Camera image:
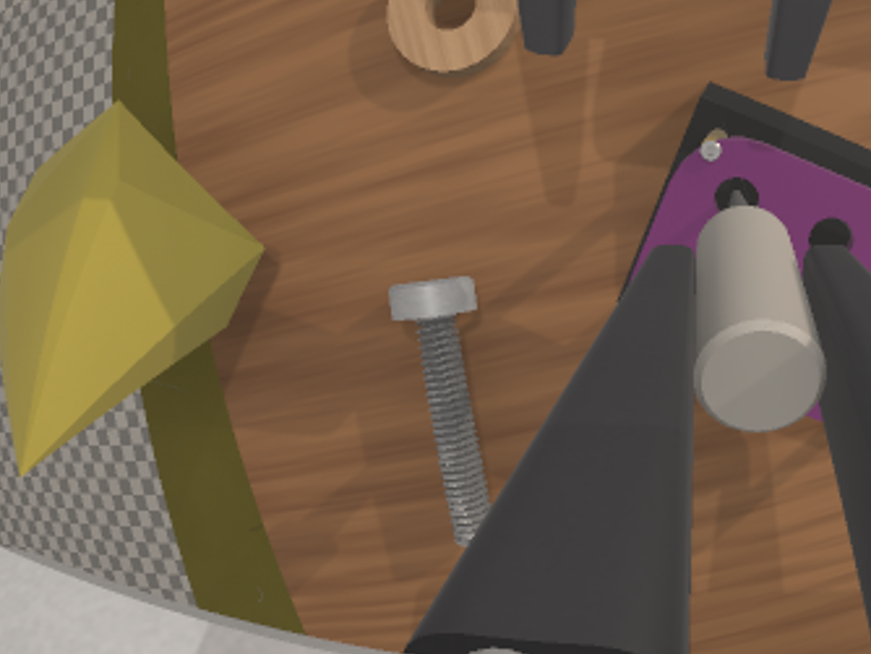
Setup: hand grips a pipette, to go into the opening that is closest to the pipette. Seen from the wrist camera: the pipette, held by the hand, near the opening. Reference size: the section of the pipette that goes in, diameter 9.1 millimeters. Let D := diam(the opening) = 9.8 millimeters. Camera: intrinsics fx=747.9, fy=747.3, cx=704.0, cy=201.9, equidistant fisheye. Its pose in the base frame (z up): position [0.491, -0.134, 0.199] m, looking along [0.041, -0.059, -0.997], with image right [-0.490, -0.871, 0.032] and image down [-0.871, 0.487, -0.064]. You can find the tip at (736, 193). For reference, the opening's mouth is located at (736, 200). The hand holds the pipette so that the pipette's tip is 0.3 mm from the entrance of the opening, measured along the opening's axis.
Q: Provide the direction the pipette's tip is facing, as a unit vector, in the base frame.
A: [0.31, -0.21, -0.93]
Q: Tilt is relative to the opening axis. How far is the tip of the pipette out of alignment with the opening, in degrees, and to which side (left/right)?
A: 3.6 degrees, left
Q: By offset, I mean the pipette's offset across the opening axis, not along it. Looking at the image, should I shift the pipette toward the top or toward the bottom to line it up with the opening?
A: Shift it toward the bottom of the image.
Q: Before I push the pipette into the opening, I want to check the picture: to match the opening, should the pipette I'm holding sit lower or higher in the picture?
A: lower
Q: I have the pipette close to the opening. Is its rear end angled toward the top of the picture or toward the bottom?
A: Bottom
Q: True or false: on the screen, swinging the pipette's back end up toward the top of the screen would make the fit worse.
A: False
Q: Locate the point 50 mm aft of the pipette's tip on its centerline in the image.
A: (749, 294)
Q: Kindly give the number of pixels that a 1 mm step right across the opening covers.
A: 4.7
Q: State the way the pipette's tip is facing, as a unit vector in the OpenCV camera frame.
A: [0.00, -0.31, 0.95]
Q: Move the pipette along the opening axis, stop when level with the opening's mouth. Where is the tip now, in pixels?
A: (736, 193)
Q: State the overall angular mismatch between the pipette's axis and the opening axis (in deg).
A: 9.6°
